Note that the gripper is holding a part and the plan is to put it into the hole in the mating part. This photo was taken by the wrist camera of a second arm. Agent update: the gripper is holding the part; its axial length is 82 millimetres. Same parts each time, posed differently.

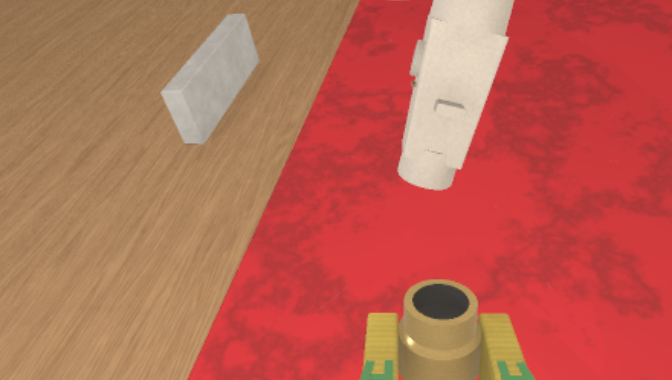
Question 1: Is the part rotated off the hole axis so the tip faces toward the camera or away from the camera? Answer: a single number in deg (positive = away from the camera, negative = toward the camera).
-4
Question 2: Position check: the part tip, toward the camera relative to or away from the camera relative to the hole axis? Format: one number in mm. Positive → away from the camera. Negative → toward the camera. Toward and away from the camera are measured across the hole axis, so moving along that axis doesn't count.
11.6
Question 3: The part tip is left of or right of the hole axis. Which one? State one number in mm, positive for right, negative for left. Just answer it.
-5.4
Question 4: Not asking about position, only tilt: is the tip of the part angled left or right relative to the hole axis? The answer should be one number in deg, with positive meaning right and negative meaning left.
-13
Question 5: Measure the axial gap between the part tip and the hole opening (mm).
30.0 mm

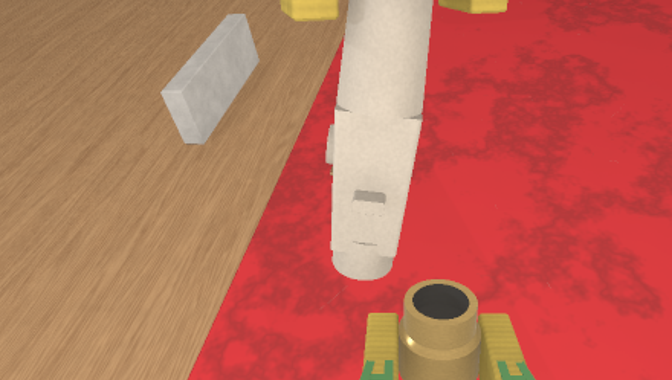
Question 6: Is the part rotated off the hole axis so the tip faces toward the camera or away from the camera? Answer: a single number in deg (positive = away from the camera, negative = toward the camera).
-1
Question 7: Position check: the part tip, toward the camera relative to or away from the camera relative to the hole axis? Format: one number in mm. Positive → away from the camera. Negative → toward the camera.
-5.4
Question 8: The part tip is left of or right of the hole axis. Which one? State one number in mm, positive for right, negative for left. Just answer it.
-20.0
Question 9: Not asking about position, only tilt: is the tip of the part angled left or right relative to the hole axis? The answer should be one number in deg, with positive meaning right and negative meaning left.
-7
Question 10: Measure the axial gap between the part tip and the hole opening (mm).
14.8 mm

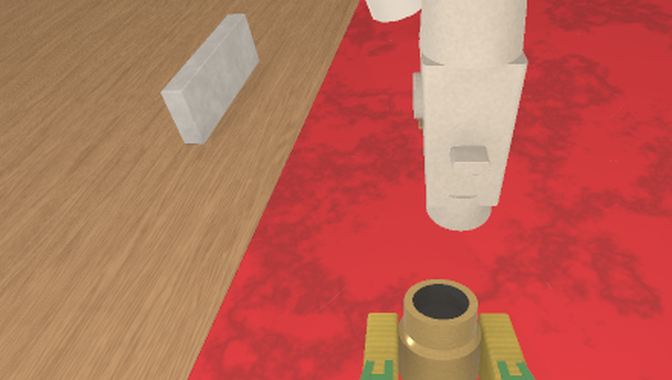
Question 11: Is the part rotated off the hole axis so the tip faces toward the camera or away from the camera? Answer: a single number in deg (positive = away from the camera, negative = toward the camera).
15
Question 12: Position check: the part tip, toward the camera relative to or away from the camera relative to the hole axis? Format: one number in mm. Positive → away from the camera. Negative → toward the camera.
-6.0
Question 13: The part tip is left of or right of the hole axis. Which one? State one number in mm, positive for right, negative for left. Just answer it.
3.2
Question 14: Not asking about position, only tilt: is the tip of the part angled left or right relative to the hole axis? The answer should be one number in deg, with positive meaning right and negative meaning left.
-1
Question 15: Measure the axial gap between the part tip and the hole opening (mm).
30.4 mm

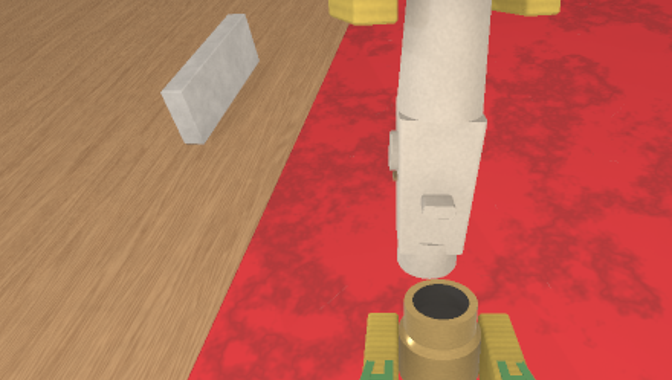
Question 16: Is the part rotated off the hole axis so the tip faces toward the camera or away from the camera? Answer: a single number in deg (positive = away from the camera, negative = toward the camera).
3
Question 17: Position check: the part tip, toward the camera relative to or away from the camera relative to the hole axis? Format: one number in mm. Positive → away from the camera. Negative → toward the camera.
-2.9
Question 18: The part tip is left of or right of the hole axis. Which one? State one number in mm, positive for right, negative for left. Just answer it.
-4.1
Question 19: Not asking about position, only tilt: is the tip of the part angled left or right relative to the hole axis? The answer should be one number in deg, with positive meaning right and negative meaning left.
-3
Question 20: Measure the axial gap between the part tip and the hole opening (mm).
13.9 mm
